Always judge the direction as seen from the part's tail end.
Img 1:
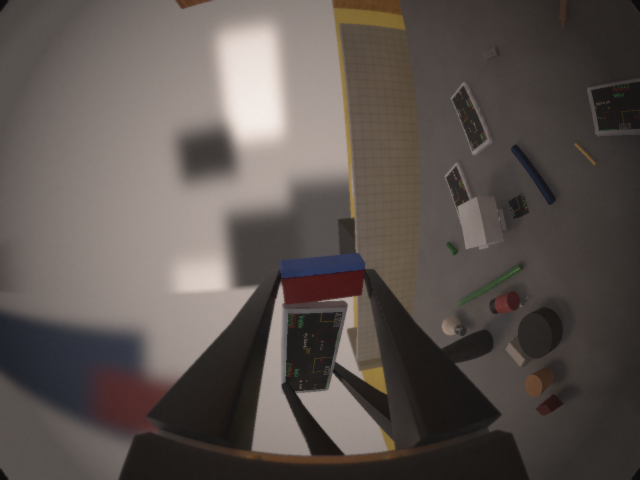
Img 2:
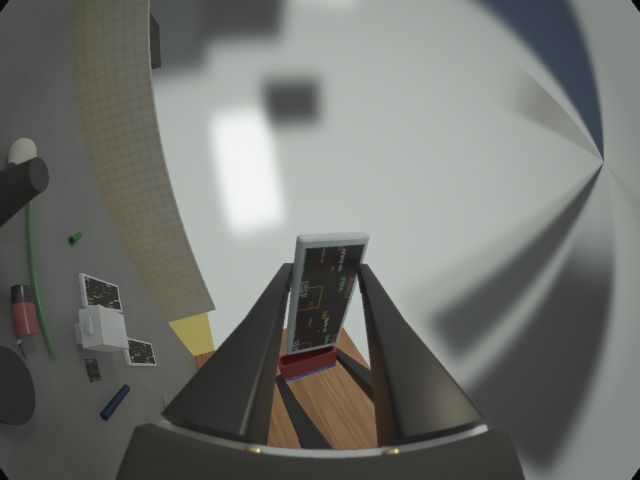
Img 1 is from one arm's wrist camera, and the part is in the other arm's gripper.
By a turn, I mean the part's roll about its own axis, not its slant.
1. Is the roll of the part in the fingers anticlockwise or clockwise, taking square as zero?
anticlockwise
